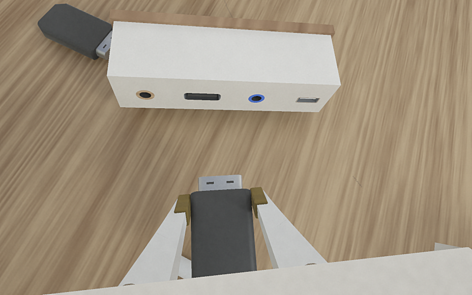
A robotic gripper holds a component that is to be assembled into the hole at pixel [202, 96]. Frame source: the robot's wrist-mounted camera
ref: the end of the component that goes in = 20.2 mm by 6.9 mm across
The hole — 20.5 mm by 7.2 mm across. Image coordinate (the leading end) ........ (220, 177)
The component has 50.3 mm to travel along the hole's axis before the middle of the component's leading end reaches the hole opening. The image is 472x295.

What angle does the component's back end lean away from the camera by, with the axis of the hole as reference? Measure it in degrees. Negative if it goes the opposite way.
+2
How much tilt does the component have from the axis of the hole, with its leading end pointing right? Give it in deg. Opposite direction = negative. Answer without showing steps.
-1
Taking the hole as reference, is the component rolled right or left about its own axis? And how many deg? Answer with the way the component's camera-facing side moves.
Left, 7 degrees
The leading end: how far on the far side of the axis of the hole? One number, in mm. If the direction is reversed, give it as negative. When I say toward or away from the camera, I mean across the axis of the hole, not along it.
-12.6
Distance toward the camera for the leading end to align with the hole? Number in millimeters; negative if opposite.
-12.6
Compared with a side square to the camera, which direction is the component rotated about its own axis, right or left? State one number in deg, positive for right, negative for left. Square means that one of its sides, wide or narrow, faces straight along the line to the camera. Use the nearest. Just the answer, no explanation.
-1
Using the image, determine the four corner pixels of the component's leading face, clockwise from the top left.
(197, 176), (242, 174), (241, 177), (198, 180)
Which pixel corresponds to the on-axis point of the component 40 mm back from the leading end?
(224, 270)
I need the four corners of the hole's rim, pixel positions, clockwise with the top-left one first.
(183, 92), (221, 94), (220, 100), (183, 99)
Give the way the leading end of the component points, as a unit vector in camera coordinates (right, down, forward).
[-0.06, -0.94, 0.33]
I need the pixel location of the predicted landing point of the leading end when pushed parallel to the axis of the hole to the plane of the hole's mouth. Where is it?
(217, 84)
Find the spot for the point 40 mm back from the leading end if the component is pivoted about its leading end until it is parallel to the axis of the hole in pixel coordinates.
(223, 271)
